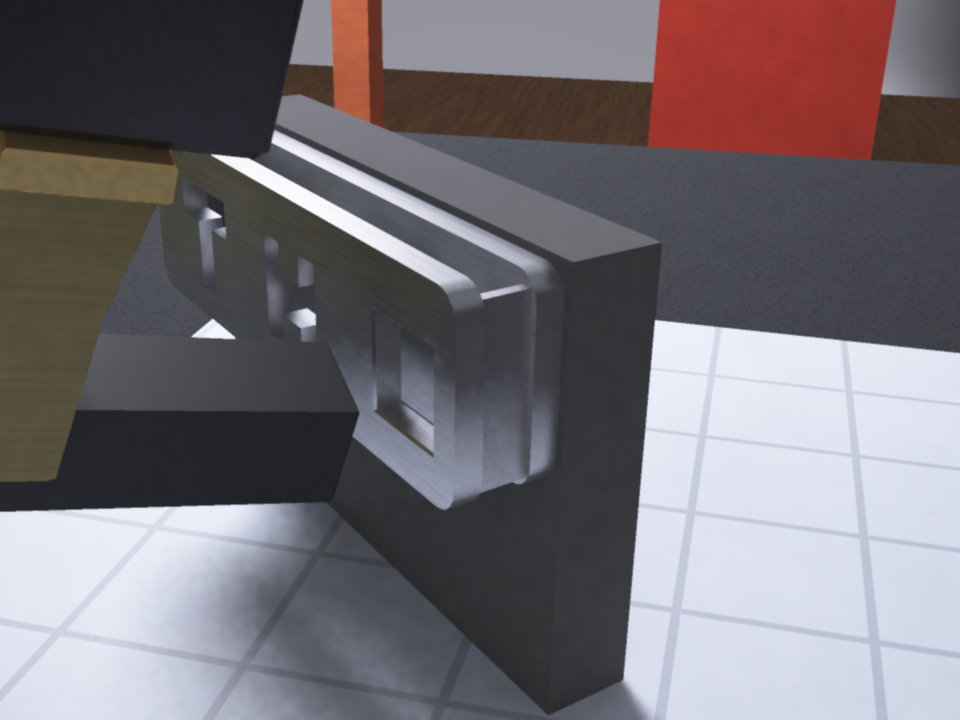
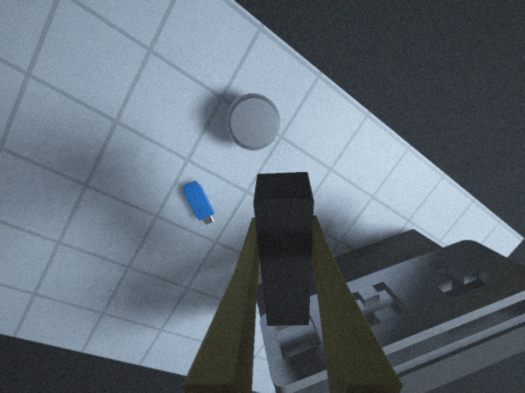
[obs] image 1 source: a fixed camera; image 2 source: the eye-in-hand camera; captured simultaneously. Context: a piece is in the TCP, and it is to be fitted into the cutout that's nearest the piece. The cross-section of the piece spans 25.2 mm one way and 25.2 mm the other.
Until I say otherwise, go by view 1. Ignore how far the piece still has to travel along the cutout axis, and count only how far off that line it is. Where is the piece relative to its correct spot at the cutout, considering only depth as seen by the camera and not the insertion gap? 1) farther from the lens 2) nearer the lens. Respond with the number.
1

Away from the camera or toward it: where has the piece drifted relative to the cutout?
Away from it

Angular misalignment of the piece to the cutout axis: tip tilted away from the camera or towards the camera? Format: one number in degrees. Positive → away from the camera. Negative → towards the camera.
-2

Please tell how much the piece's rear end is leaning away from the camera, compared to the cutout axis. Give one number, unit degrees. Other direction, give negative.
2

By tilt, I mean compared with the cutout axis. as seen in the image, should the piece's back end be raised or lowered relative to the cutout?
it should be lowered.

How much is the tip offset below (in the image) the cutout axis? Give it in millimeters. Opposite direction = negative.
4.7

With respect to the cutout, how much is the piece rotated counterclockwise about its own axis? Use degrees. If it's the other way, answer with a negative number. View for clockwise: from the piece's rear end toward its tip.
-15

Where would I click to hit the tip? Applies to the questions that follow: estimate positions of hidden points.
(331, 421)

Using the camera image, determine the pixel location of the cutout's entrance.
(401, 380)

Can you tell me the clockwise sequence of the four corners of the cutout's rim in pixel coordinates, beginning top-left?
(372, 309), (432, 348), (432, 454), (374, 409)

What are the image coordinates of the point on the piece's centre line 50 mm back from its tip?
(98, 420)

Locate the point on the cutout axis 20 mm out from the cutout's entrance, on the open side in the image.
(323, 401)

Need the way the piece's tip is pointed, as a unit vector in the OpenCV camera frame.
[0.88, 0.03, 0.47]

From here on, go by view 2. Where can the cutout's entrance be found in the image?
(296, 333)

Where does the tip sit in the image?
(287, 307)

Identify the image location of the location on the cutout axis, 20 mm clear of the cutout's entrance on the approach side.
(289, 311)

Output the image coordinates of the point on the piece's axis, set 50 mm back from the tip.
(285, 251)

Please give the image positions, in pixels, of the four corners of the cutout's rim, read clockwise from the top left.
(273, 324), (308, 311), (322, 343), (282, 358)

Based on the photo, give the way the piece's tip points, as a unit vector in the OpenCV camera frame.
[0.06, 0.84, 0.54]

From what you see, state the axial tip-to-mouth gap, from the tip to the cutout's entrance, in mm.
18.3 mm

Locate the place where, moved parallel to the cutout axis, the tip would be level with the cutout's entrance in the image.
(293, 327)

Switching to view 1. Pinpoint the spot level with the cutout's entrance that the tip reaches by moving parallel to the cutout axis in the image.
(402, 401)

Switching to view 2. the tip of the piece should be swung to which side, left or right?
right

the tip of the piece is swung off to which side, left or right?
left

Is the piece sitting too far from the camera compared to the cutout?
Yes

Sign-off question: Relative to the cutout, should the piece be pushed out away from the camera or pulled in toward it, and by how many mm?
In toward the camera, 5.2 mm

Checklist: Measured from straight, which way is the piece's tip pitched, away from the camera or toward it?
The tip is pitched 12° away from the camera.
